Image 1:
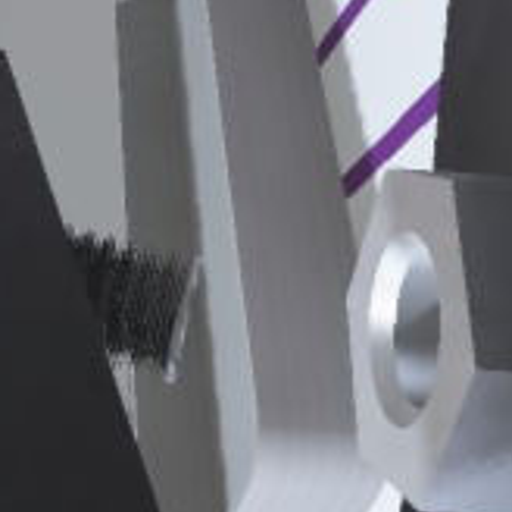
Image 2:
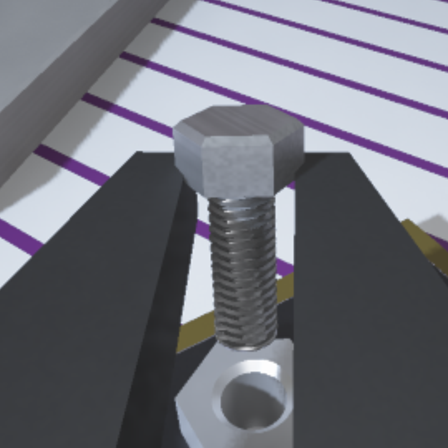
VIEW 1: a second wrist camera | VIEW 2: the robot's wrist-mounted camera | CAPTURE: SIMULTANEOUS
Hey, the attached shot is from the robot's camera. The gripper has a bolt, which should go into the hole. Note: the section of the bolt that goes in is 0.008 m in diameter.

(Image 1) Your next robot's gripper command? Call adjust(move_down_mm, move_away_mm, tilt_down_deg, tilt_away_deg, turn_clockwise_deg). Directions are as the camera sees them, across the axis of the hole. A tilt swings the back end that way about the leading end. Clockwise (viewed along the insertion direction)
adjust(-0.3, -0.3, 10, -11, 0)
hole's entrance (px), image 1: [402, 328]
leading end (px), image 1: [188, 319]
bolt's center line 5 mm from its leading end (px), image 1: [105, 299]
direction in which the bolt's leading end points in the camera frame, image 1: [0.96, 0.22, -0.16]
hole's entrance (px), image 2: [253, 394]
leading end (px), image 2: [246, 333]
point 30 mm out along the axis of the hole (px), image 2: [242, 230]
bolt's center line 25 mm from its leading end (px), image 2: [239, 145]
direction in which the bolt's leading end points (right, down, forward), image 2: [0.00, 0.93, 0.37]
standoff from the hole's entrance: 13 mm
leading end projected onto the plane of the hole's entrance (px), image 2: [250, 394]
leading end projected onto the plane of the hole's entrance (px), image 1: [400, 333]
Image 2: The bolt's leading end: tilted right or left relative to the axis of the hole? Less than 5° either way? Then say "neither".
neither
